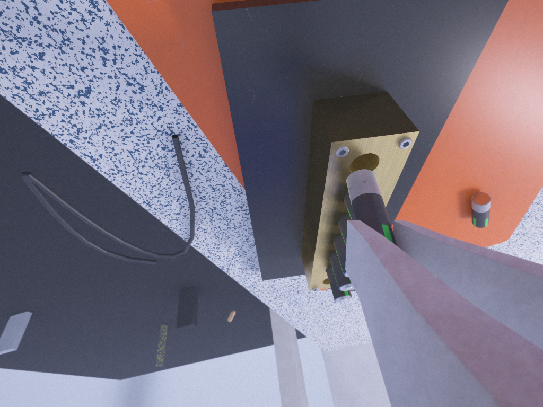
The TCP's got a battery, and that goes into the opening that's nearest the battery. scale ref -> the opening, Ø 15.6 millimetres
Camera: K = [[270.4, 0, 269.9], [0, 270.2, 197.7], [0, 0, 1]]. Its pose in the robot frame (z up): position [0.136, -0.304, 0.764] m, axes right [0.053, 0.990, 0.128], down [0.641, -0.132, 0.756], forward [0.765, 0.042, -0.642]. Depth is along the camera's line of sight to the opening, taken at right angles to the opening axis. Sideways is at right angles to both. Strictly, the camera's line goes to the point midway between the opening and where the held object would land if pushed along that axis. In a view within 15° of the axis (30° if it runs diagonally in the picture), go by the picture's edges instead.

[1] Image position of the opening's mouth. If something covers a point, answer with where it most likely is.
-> [364, 164]
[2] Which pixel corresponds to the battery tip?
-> [360, 178]
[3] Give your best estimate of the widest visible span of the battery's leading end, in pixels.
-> 30
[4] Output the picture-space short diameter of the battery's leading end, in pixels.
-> 18
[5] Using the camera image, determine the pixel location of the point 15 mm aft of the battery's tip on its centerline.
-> [366, 202]
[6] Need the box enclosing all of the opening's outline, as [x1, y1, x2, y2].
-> [349, 153, 379, 175]
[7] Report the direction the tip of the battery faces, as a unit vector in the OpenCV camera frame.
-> [0.01, -0.79, 0.61]
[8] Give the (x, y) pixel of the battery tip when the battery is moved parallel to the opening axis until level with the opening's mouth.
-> [356, 168]
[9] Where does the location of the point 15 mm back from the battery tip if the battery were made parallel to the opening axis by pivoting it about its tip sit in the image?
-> [371, 201]
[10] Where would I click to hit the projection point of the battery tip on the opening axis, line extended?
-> [369, 174]
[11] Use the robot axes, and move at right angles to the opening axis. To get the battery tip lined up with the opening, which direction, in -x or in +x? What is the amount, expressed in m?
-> 0.002 m -x
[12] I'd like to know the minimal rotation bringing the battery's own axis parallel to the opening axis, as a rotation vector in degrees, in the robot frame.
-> [-8, -3, 0]
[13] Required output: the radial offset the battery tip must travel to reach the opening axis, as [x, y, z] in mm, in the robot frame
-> [-2.0, 4.0, 0.0]
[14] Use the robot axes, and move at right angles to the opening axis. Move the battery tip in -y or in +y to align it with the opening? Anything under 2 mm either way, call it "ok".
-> +y
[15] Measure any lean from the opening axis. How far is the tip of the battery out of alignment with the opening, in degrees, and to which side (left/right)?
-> 8 degrees, right
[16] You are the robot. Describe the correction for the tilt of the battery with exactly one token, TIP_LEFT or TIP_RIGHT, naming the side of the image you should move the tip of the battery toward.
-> TIP_LEFT
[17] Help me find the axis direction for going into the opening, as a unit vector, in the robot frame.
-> [0.00, 0.00, -1.00]
